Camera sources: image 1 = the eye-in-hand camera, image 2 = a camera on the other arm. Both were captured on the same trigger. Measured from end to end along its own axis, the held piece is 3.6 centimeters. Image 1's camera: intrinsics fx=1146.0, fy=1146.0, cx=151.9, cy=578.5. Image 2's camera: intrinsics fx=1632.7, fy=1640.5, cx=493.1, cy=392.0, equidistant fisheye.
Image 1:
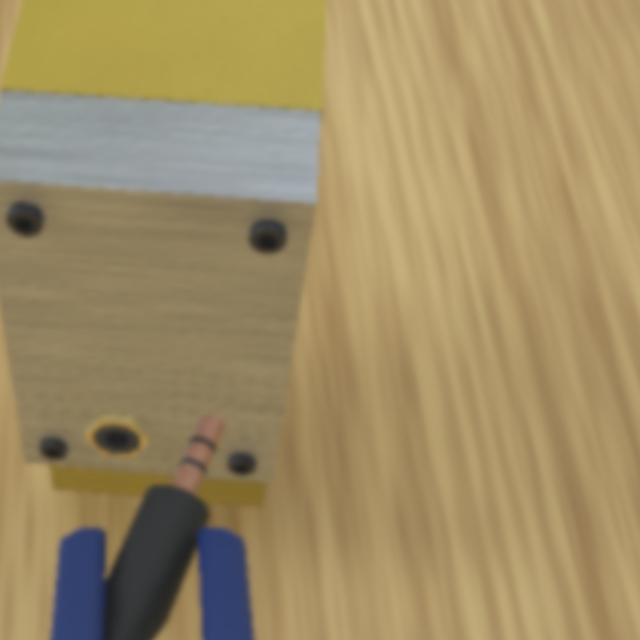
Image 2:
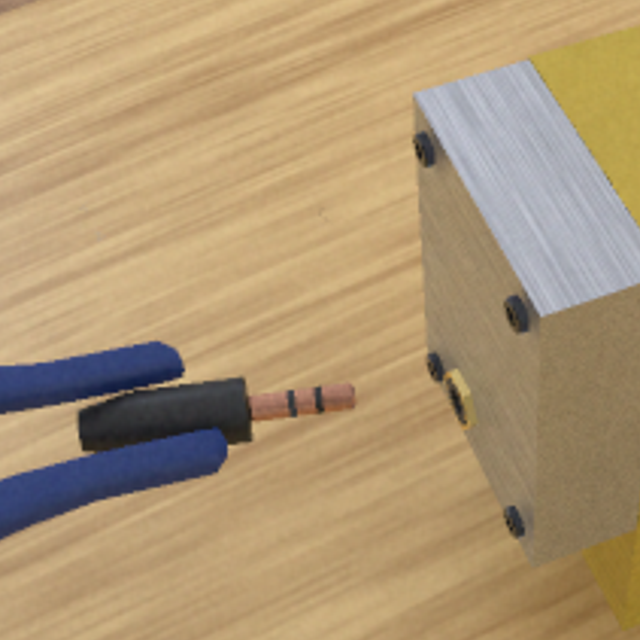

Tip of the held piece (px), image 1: (213, 420)
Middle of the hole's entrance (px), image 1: (116, 439)
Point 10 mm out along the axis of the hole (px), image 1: (109, 490)
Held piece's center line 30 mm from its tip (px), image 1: (130, 614)
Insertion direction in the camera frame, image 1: [0.10, -0.86, 0.50]
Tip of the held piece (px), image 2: (355, 395)
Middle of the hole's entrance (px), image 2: (456, 401)
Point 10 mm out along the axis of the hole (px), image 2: (395, 422)
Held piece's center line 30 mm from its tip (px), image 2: (126, 425)
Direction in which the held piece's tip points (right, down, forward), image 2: [0.99, -0.13, 0.09]
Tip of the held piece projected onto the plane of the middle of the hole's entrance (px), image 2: (496, 347)
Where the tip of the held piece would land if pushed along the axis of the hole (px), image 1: (224, 305)
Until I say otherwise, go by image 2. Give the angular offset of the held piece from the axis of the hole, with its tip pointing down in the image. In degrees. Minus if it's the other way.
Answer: +12
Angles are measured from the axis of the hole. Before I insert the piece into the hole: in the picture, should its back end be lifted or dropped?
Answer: Dropped
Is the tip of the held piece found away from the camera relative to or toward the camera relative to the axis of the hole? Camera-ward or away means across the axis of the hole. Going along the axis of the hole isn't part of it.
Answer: Toward
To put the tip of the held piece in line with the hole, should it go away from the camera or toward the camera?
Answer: Away
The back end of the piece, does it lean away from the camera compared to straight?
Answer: Yes
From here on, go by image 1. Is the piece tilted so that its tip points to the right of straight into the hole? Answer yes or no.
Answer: yes
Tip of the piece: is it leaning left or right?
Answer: Right.
